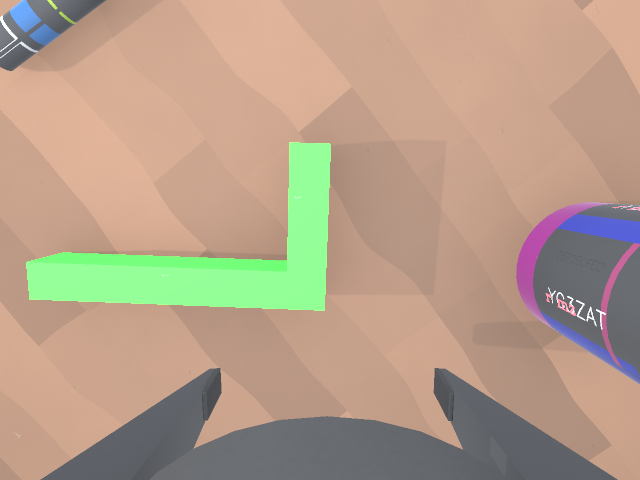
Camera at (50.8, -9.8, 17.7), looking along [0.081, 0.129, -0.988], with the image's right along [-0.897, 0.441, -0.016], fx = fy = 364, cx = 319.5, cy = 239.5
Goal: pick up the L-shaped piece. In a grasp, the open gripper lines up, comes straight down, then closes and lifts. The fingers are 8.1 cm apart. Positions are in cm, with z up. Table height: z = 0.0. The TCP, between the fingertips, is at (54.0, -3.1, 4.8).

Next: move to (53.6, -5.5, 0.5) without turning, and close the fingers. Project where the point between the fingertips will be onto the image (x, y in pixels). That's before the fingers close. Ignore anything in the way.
(313, 289)

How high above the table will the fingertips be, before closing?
0.5 cm

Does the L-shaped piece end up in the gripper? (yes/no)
no

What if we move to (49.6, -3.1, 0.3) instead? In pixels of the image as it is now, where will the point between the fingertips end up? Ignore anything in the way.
(406, 295)

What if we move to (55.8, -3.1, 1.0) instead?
(295, 352)

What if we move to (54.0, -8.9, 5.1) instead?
(255, 248)
